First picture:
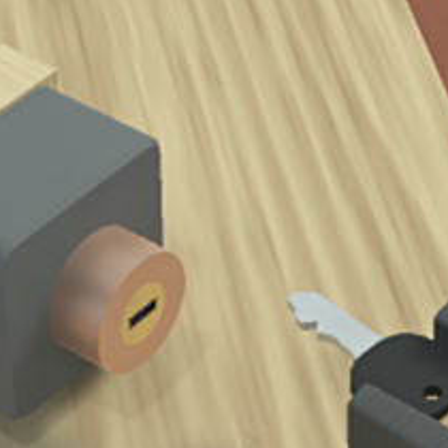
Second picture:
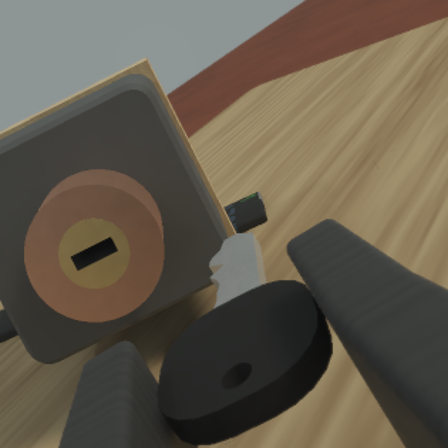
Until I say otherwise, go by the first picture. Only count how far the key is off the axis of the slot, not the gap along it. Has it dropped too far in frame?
No
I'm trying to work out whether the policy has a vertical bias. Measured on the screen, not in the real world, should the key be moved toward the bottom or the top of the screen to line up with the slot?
Bottom
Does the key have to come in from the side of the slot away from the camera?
Yes
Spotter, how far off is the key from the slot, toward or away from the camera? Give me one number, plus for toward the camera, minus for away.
-20.7 mm
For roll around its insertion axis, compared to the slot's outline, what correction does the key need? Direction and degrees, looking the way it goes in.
Clockwise 4.3°
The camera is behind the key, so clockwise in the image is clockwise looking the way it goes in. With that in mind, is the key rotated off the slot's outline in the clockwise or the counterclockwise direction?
It's rotated off in the counterclockwise direction.
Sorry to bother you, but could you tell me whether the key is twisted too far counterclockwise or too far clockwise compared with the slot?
Counterclockwise
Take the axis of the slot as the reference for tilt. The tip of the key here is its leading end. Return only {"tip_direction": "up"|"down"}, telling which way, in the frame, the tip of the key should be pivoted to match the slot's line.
{"tip_direction": "down"}
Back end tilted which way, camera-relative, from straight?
Toward the camera.
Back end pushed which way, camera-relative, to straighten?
Away from the camera.
